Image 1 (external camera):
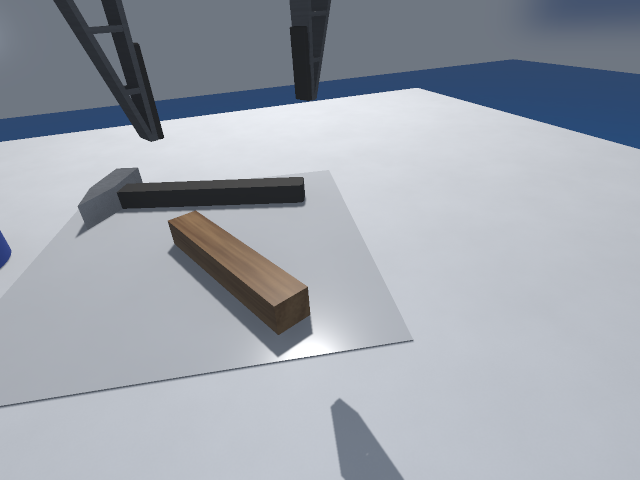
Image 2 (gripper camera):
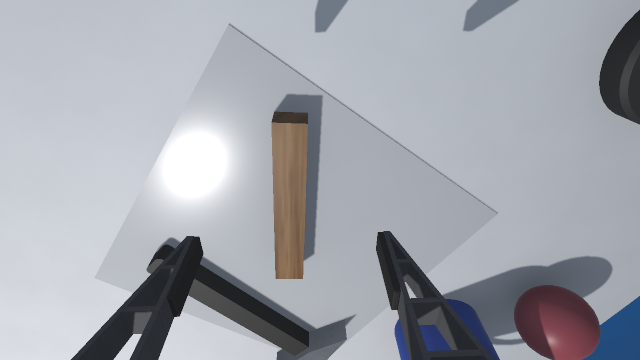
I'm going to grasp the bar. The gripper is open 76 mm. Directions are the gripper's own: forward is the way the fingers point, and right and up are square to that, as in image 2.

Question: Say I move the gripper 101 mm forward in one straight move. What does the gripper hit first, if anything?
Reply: Nothing
